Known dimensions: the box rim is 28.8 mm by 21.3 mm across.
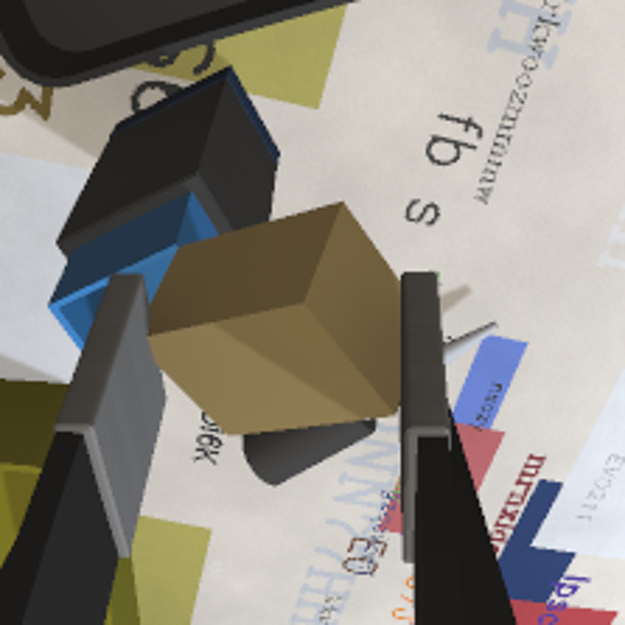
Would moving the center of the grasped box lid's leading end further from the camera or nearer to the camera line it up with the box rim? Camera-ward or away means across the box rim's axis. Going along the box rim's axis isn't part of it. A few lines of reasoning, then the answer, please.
Leading end at (299, 278), box rim at (139, 320)
Gap along the axis ≈ 10.2 mm
Pushed straight on, it lands at (301, 248)
Its miss has a component of 101.0 px nearer to the camera
Scale that way ≈ 4.74 px/mm
Offset = 101.0 / 4.74 = 21.3 mm
=> further
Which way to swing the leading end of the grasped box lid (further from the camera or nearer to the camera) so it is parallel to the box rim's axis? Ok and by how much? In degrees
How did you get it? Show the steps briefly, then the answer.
If it were straight, the grasped box lid would be seen about 31° from end-on
It's seen about 51° from end-on
Its back end leans 51 - 31 = 20° further from the camera, so its leading end points nearer to the camera
=> further, 20°
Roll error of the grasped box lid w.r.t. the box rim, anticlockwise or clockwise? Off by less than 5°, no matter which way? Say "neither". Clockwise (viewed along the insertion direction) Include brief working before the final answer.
Across its leading end, its midline runs from (255, 223) to (340, 329)
Matched to the box rim, that would run from (259, 222) to (336, 329)
So it's rolled about 3° anticlockwise
=> neither
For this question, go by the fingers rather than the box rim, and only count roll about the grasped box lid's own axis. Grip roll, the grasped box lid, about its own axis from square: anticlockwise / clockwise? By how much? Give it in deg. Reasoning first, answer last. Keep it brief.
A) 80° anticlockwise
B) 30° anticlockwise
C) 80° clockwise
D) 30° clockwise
Across its leading end, its midline runs from (255, 223) to (340, 329)
Square in the fingers, that would run from (294, 222) to (304, 328)
So it's rolled about 30° anticlockwise
=> B
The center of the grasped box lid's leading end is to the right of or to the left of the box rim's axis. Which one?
right
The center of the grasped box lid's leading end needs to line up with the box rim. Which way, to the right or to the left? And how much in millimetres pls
left, 26.2 mm
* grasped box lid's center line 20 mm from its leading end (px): (262, 373)
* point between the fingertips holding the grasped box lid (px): (276, 339)
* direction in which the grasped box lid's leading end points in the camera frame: [0.23, -0.76, 0.61]
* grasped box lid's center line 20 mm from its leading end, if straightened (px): (296, 347)
